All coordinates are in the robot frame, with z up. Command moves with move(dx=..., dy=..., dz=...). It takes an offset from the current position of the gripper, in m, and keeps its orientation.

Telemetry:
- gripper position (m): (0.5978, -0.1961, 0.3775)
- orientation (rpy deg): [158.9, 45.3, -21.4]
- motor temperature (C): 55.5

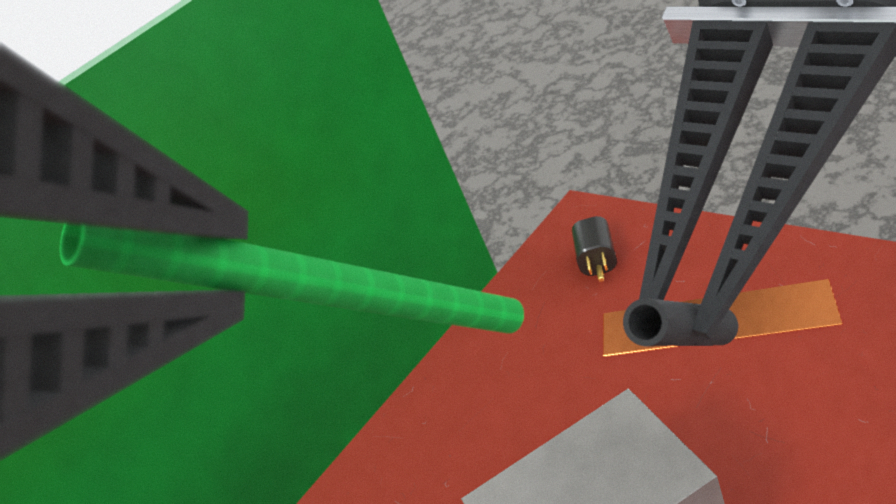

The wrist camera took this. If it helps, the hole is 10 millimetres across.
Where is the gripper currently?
(0.5978, -0.1961, 0.3775)
